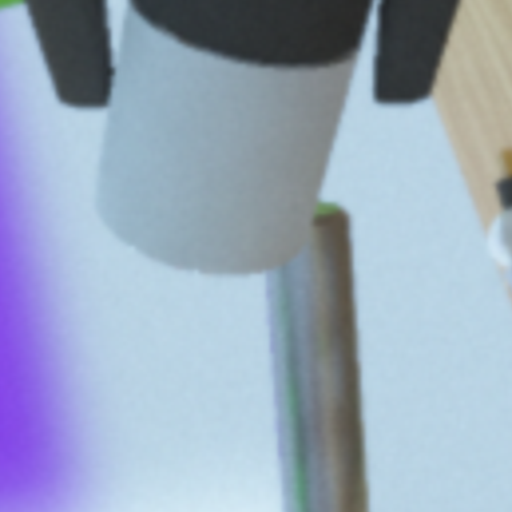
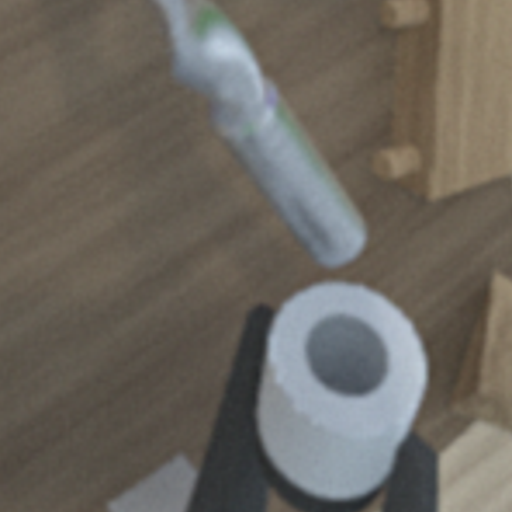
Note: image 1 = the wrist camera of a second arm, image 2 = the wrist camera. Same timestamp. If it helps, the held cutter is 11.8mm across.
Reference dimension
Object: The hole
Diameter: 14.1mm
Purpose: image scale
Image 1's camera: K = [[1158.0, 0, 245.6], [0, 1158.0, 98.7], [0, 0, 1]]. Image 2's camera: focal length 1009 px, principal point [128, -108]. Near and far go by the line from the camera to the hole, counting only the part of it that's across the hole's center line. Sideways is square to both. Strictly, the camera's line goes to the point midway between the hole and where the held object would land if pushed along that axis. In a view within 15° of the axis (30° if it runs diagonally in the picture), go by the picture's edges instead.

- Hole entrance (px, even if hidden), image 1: [201, 210]
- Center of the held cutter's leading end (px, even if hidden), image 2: [335, 237]
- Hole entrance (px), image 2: [346, 354]

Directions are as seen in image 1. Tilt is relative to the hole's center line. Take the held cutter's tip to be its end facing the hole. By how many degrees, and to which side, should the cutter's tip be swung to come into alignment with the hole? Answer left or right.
18 degrees, right

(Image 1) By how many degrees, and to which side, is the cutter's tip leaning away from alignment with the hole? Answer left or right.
18 degrees, left

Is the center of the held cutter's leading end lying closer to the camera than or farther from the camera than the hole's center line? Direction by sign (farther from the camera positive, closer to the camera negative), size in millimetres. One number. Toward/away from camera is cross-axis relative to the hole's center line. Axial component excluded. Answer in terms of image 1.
14.1

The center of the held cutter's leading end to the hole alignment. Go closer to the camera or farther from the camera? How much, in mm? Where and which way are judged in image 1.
Closer, 14.1 mm
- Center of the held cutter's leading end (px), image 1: [305, 208]
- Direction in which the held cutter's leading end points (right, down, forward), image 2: [0.45, 0.66, 0.59]
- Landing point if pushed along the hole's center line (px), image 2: [332, 251]
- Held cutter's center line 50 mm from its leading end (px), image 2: [225, 82]

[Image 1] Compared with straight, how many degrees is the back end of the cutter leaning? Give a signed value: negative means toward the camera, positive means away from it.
-20°

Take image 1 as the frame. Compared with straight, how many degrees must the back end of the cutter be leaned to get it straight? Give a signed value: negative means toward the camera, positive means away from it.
+20°

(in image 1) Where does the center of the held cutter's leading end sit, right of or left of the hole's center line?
Right

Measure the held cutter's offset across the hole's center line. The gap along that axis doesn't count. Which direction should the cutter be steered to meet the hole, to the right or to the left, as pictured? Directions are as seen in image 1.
It should be steered to the left.
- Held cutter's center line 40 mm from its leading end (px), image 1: [325, 499]
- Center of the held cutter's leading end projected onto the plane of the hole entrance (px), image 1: [313, 178]
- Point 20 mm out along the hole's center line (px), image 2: [363, 293]
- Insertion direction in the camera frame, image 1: [0.21, -0.87, -0.45]
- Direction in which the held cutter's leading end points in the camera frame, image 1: [-0.07, -0.99, -0.11]

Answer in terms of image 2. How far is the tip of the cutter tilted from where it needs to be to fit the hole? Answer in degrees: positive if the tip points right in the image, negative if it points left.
+24°
